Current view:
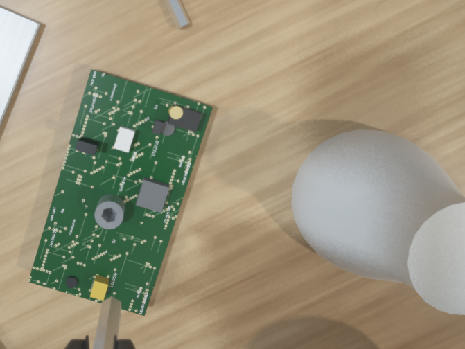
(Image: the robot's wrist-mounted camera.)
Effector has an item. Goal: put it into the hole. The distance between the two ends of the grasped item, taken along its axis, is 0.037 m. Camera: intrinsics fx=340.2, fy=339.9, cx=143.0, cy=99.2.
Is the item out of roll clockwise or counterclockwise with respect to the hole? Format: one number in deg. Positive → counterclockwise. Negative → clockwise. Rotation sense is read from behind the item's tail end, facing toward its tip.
17
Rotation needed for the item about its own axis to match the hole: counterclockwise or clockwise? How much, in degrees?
clockwise, 17°
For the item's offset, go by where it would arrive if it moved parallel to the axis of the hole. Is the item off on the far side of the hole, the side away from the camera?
Yes
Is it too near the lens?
No
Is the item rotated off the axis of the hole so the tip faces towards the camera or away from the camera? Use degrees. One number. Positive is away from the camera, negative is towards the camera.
0
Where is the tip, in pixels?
(111, 306)
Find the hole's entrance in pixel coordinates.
(109, 215)
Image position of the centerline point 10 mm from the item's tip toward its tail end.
(107, 336)
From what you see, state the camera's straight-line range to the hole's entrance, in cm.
13.6 cm
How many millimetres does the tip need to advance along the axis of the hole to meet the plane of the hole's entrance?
42.3 mm
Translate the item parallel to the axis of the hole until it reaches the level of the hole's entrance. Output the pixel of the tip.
(122, 229)
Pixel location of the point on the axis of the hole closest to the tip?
(92, 285)
